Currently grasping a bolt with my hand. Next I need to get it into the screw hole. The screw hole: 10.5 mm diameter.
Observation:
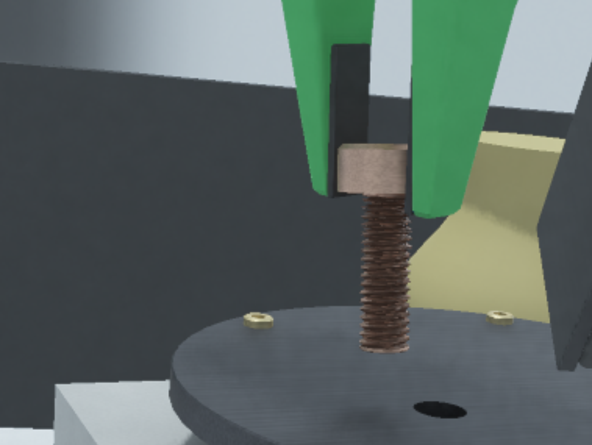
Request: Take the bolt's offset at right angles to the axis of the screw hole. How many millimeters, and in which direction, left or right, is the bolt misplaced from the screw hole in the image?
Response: 12.0 mm, left
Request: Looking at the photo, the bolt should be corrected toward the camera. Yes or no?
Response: Yes
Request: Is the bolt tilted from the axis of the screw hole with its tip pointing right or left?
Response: Right
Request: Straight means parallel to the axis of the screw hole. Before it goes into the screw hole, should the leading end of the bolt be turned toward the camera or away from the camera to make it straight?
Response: away
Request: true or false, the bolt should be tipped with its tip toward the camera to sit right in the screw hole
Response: false
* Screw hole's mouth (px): (440, 409)
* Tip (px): (384, 349)
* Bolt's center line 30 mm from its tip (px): (387, 193)
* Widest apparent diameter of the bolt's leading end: 49 px
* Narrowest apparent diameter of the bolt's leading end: 8 px
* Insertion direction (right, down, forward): [-0.10, 0.96, 0.27]
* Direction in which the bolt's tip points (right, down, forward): [-0.01, 0.98, 0.18]
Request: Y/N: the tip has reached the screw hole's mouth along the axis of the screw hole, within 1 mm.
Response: No
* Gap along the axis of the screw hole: 9.4 mm
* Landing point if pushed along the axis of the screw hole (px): (379, 395)
